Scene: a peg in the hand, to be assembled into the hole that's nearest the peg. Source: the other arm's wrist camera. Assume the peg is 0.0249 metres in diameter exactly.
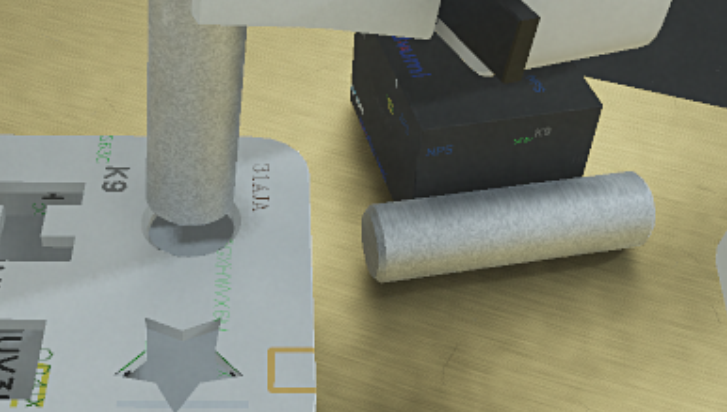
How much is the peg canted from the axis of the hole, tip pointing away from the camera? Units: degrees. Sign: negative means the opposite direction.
-5

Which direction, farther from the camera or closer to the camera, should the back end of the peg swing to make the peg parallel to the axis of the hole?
Closer

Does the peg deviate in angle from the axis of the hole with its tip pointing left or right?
Left

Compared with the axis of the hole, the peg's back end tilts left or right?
Right
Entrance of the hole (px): (191, 221)
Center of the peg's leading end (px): (189, 202)
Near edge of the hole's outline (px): (193, 252)
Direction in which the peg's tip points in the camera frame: [-0.09, 0.76, 0.64]
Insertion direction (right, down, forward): [-0.01, 0.70, 0.71]
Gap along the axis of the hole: 7.4 mm
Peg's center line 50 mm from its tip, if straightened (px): (179, 58)
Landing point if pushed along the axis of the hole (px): (191, 221)
